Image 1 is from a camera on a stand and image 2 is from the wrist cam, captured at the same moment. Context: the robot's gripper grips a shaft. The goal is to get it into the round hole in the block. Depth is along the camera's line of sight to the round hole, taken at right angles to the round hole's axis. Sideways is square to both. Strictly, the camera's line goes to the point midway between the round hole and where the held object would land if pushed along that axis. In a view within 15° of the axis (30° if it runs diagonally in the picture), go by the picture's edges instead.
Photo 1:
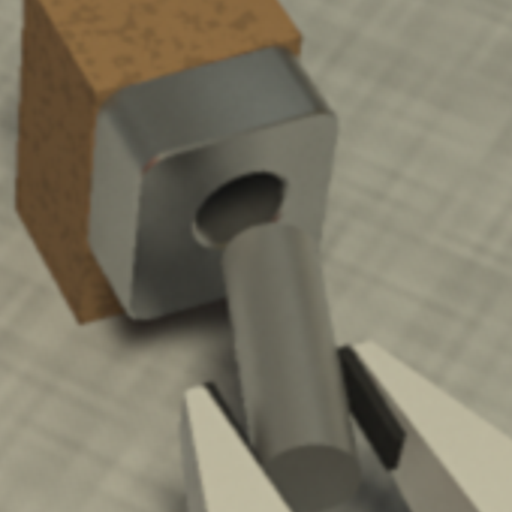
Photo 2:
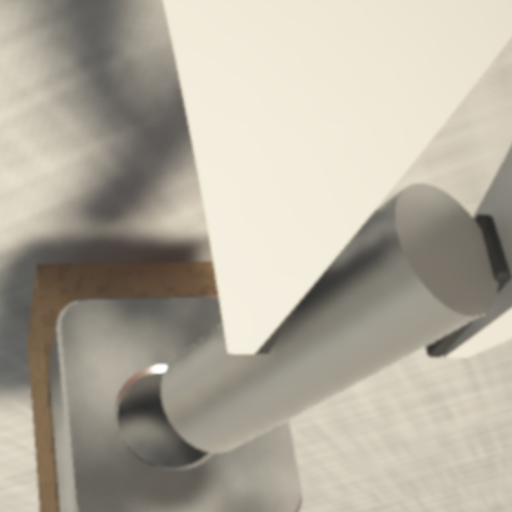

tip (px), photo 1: [270, 258]
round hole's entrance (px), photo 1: [242, 210]
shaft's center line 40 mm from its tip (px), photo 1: [301, 435]
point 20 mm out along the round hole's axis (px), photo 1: [294, 293]
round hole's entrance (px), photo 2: [170, 416]
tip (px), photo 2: [207, 400]
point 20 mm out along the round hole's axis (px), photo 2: [197, 360]
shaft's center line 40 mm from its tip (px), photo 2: [393, 283]
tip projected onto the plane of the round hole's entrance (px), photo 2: [186, 438]
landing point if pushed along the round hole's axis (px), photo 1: [232, 198]
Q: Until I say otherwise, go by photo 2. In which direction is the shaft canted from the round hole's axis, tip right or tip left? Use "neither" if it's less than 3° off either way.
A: left
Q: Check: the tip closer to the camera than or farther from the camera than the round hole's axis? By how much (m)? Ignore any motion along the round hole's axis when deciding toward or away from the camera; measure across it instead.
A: closer, 0.0021 m
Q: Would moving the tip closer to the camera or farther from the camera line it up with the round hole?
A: farther
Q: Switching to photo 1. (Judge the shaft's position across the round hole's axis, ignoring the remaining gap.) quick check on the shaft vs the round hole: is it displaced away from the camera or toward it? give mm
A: toward the camera, 4.5 mm
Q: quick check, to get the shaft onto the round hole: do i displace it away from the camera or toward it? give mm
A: away from the camera, 4.5 mm
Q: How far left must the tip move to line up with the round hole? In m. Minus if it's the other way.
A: -0.0003
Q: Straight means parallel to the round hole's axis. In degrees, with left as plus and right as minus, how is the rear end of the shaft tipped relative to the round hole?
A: +15.1°
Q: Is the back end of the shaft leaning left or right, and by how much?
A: Left, 15.1°
